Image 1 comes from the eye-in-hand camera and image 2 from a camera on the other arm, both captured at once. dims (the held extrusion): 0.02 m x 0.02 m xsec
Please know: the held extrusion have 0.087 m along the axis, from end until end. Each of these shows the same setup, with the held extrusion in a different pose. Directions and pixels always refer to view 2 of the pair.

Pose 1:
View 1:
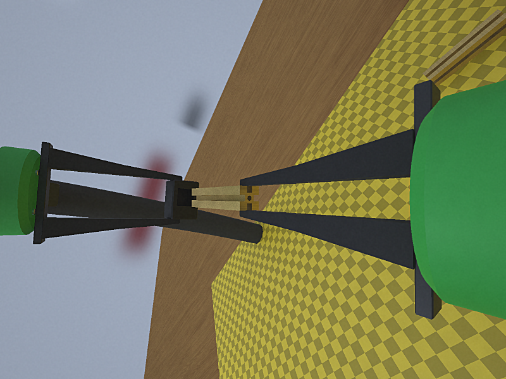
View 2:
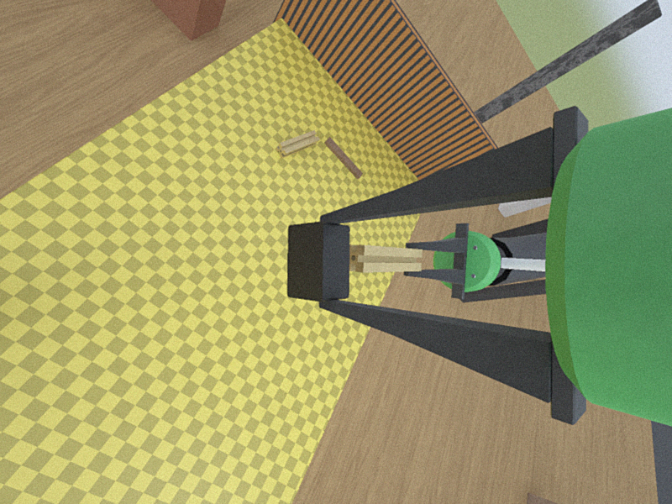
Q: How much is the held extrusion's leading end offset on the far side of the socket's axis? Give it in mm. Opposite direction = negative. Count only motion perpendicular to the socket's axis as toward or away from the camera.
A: 5.0

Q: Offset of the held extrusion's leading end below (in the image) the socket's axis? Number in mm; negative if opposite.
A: 0.3

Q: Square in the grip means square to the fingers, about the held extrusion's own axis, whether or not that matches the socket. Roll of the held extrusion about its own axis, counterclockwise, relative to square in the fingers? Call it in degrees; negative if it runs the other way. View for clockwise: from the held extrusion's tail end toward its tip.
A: 0

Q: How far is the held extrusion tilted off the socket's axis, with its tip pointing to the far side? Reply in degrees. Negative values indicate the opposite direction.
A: 0

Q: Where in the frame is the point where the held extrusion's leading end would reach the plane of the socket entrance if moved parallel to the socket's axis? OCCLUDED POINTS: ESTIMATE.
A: [327, 257]

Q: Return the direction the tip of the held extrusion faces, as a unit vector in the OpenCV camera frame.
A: [-0.70, -0.01, -0.72]

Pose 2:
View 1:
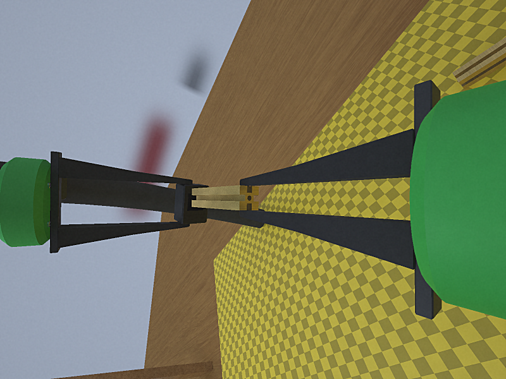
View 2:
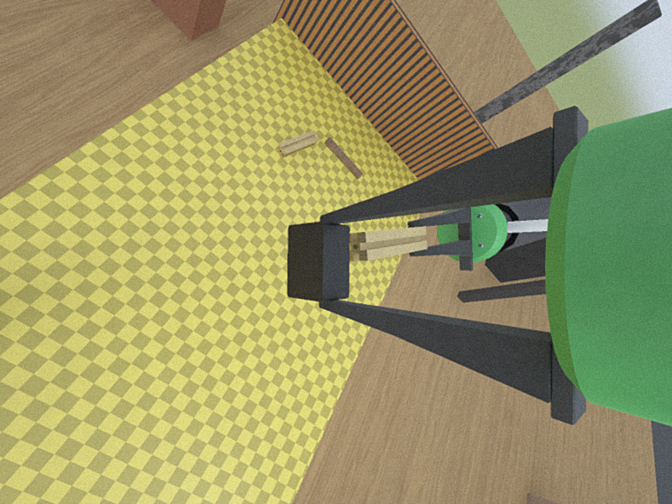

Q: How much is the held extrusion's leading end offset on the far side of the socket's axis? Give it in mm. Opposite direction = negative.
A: -3.9

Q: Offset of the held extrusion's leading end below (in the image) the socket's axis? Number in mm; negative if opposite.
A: -7.7

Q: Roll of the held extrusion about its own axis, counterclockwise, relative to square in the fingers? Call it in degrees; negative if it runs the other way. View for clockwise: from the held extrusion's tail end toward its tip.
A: -1

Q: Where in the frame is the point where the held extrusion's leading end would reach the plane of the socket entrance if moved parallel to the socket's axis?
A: [337, 245]

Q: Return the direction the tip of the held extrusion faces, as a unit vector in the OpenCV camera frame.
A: [-0.69, 0.12, -0.71]

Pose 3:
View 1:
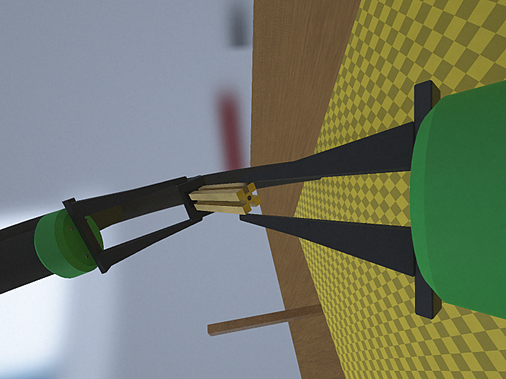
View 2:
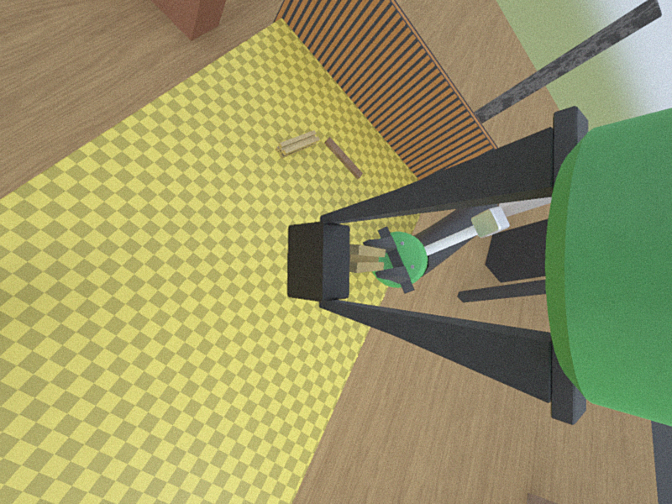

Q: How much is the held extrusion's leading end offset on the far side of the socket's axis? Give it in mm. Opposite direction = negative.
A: 3.4

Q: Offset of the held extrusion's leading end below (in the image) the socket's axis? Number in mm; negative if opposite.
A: 0.0

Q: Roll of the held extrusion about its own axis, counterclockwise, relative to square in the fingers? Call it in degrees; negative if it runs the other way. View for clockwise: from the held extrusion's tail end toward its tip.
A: 29

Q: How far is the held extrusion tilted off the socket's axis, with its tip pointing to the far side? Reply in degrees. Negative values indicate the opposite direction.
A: -22

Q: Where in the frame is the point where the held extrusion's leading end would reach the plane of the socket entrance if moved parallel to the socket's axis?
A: [329, 256]

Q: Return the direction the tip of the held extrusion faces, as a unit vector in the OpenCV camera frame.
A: [-0.38, -0.01, -0.93]

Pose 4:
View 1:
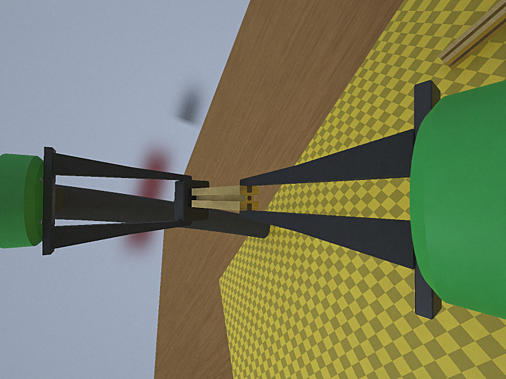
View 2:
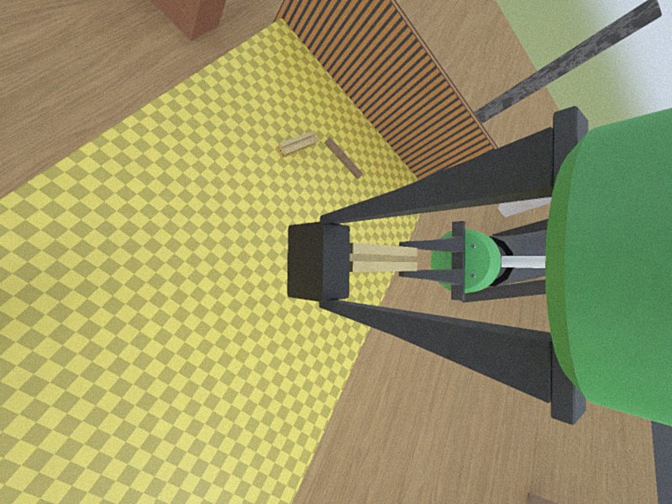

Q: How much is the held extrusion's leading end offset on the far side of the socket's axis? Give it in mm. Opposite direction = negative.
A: 0.0

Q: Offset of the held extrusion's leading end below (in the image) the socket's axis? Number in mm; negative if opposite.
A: 0.0

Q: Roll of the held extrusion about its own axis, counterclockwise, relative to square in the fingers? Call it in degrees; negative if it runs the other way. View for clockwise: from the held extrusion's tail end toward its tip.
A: 0

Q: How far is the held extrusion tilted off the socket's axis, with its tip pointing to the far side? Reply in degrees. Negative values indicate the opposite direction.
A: 0

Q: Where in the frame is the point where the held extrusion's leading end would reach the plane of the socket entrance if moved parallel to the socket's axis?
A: [332, 257]

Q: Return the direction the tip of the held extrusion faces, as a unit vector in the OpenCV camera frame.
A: [-0.70, -0.01, -0.72]
